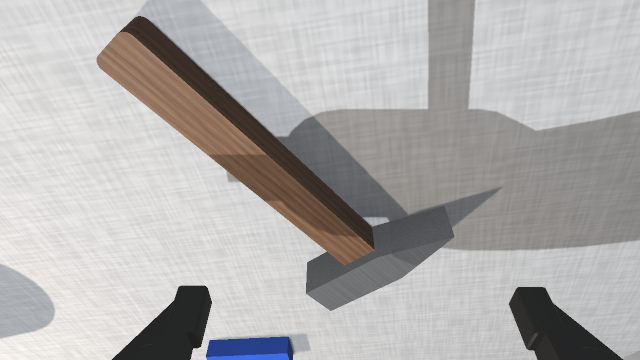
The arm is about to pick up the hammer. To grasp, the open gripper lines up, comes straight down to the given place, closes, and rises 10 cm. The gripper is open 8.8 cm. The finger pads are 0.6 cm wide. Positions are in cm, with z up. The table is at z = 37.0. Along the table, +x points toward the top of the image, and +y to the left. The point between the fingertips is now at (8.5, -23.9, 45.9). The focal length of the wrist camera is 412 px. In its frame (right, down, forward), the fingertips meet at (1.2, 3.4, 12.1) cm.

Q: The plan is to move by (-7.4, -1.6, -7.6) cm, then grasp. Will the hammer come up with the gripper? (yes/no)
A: yes

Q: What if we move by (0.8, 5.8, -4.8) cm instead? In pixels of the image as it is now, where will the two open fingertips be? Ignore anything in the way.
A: (80, 171) and (316, 171)

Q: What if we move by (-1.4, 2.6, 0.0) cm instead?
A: (133, 319) and (413, 320)

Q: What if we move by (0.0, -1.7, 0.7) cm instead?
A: (266, 316) and (583, 318)

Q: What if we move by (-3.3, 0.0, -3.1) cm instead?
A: (240, 279) and (460, 280)
